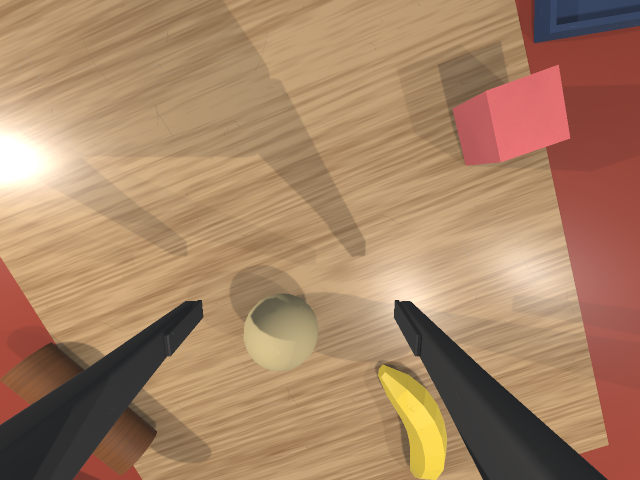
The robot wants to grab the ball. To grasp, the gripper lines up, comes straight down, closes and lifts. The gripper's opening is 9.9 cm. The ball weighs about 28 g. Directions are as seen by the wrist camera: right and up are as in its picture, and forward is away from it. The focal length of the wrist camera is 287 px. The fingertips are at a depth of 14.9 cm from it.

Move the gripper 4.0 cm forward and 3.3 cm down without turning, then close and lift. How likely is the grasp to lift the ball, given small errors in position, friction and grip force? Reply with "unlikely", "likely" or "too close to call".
unlikely
